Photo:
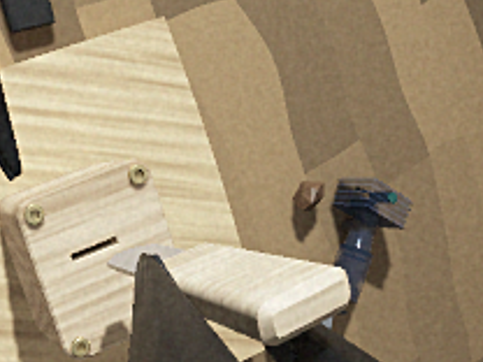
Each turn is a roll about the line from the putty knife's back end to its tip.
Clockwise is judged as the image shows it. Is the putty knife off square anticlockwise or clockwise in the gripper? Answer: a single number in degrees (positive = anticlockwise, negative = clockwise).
32
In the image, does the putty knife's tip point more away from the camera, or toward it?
Away
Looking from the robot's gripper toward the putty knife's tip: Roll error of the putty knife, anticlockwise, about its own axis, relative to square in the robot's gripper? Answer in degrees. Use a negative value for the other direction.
32
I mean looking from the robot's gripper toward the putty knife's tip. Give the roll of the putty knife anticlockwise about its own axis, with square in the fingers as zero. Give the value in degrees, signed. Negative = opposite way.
32
